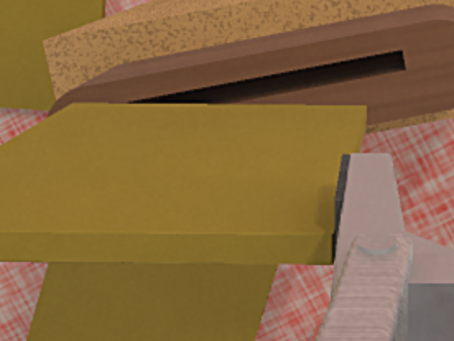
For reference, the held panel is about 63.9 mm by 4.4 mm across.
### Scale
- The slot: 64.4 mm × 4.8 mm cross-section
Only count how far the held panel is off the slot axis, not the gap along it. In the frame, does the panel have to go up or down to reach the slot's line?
It has to go up in the frame.
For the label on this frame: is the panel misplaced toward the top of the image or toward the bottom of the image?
Bottom
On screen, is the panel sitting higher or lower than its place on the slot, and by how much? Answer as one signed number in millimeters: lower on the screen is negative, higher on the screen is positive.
-4.0 mm
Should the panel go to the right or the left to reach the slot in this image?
The right
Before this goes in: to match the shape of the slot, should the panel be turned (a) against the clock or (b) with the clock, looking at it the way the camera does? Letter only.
a
